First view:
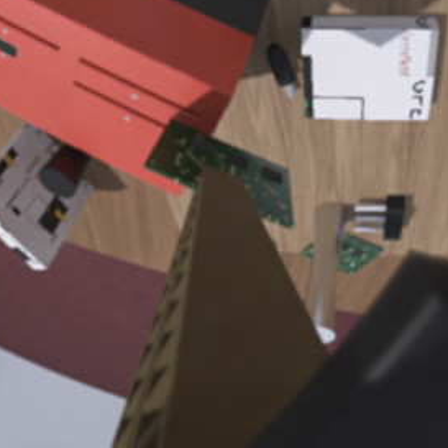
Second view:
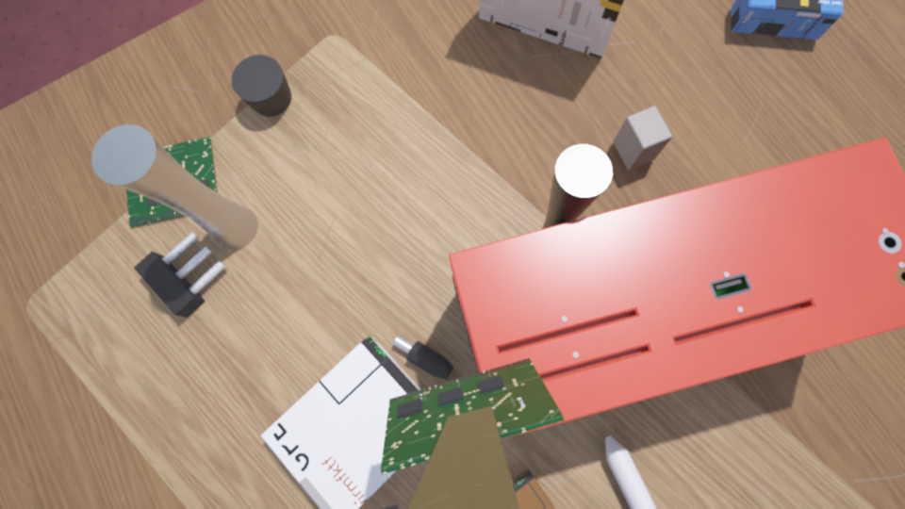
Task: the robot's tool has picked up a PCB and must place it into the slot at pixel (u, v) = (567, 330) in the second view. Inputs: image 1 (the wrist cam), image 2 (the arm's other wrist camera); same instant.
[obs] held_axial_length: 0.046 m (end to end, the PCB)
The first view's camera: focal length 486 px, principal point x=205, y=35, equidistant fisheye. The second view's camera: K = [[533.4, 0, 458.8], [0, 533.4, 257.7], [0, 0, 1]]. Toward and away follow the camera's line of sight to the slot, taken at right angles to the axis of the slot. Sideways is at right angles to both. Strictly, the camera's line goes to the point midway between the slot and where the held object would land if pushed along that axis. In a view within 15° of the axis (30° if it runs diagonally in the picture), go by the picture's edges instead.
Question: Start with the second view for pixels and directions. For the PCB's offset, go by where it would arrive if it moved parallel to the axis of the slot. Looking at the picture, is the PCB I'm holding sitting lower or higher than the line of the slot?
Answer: lower

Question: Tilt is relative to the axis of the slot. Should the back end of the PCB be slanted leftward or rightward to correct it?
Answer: It should be slanted leftward.

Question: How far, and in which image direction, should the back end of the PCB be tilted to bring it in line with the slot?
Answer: 6° to the left

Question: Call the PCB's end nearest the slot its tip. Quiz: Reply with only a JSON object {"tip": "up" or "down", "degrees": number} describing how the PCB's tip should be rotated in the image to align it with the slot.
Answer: {"tip": "down", "degrees": 23}

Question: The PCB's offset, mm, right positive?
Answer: -39.3 mm
